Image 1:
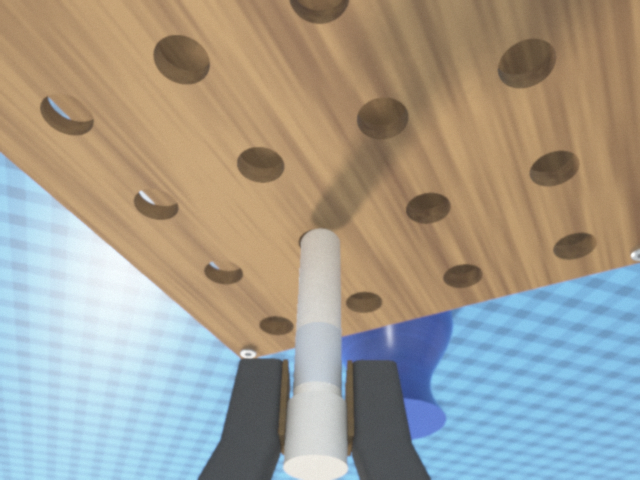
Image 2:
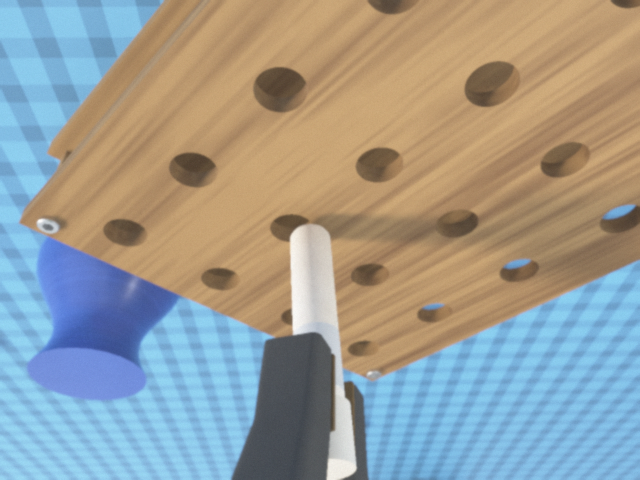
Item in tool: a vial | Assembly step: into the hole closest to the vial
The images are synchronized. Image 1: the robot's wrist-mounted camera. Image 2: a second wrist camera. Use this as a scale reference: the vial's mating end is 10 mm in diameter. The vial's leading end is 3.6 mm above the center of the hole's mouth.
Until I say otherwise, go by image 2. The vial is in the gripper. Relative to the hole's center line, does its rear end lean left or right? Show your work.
Tip at (310, 236)
20 mm back along its center line: (314, 301)
If it were straight, that would be at (311, 302)
The difference has a component of 2.9 px right
At about 4.34 px/mm, that's 2.9 / 4.34 = 0.7 mm
Its rear end leans asin(0.7 / 20) = 2° that way, so its tip points left
Answer: right
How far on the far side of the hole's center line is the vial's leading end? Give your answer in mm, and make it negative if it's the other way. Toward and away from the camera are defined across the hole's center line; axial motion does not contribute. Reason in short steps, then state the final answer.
Image 2: tip at (310, 236), hole at (291, 228)
Image 1: tip at (320, 241), hole at (319, 242)
Let g be the gap along the axis, d the offset away from image 2's camera, and s the offset to the right in image 2
s ≈ 4.7 mm
In image 2 it looks 1.8 mm out along the axis: 0.76 g + 0.65 d - 0.01 s = 1.8
In image 1 it looks 0.4 mm across the axis (right is positive): 0.94 d + 0.34 s = 0.4
Solving: g = 3.5 mm, d = -1.3 mm
Answer: -1.3
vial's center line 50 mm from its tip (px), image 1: (316, 426)
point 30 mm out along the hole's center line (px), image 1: (316, 340)
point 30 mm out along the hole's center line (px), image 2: (290, 329)
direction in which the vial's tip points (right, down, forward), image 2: [-0.06, -0.76, 0.64]
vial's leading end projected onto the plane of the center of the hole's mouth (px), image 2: (309, 225)
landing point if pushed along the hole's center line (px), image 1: (321, 230)
